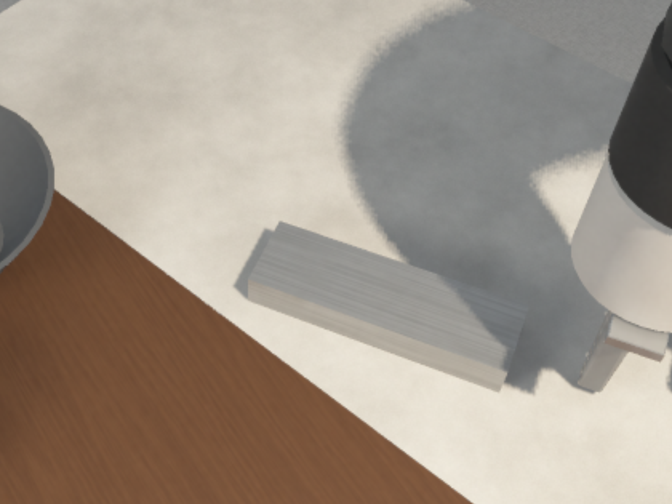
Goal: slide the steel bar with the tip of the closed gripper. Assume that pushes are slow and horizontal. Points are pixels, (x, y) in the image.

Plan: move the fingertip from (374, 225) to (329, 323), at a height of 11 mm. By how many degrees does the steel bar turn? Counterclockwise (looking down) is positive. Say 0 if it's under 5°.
38
